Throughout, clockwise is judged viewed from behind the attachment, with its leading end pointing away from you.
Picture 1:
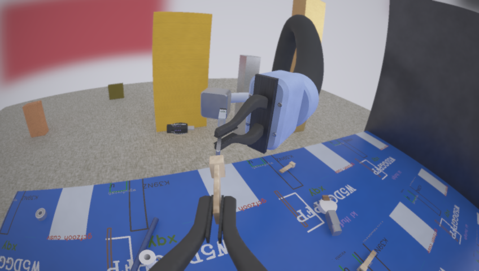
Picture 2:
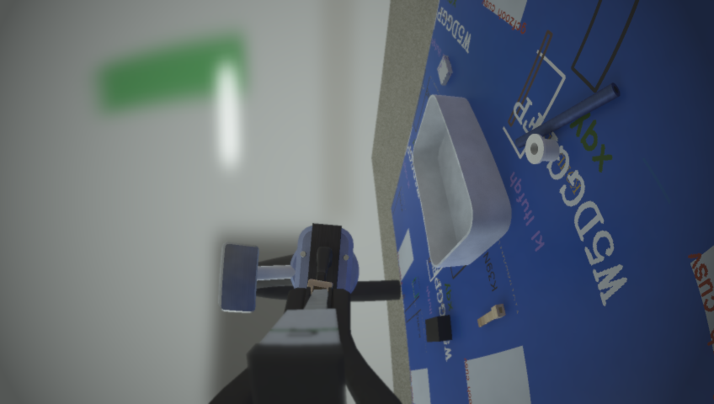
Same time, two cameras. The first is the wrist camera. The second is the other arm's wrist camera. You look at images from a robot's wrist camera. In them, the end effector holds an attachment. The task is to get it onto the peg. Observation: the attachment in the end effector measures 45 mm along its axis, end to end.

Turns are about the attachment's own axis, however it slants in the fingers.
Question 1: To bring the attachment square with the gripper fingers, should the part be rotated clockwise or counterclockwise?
Clockwise
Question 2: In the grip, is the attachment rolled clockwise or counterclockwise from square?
Counterclockwise
